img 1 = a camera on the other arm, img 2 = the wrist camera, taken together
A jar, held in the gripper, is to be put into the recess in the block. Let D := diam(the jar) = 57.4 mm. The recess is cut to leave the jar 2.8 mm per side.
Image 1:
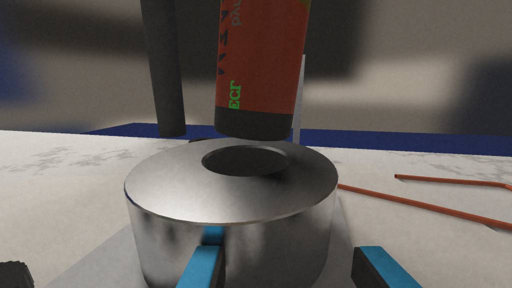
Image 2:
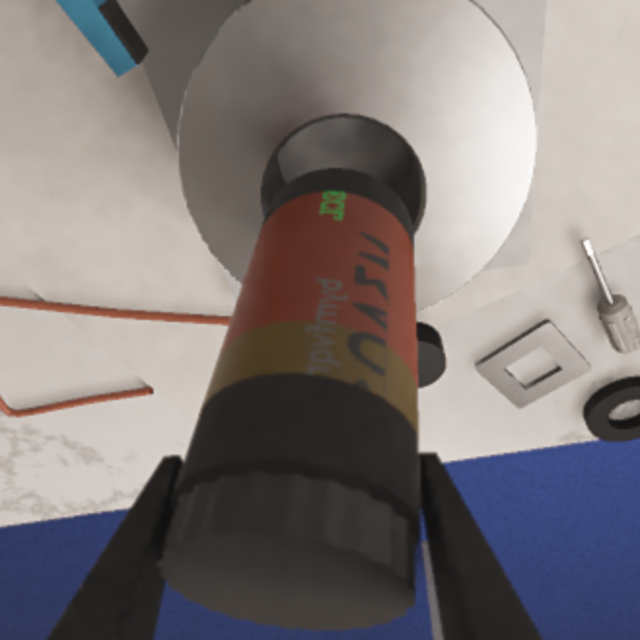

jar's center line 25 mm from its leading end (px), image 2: [332, 277]
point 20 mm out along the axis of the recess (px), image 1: [246, 131]
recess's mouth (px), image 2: [343, 202]
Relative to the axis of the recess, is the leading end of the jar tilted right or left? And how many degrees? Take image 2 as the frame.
4° right
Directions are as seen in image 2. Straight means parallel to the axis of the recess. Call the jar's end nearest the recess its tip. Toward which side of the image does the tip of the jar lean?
Right
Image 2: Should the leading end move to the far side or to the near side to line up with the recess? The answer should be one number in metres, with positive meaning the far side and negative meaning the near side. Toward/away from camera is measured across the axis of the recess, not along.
-0.006
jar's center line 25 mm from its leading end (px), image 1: [255, 99]
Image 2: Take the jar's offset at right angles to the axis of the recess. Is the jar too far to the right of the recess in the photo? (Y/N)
N
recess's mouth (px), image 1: [246, 157]
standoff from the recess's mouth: 0.018 m
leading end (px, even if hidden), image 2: [338, 237]
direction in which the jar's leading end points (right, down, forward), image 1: [-0.11, 0.97, 0.23]
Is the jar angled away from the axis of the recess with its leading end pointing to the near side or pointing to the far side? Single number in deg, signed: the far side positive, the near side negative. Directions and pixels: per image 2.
-5
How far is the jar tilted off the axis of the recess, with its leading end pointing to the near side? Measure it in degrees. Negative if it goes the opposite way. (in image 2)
+5
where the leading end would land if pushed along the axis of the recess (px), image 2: [338, 215]
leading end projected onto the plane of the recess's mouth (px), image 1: [252, 155]
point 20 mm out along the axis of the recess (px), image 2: [343, 225]
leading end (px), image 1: [252, 132]
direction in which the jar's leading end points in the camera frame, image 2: [0.10, -0.73, 0.67]
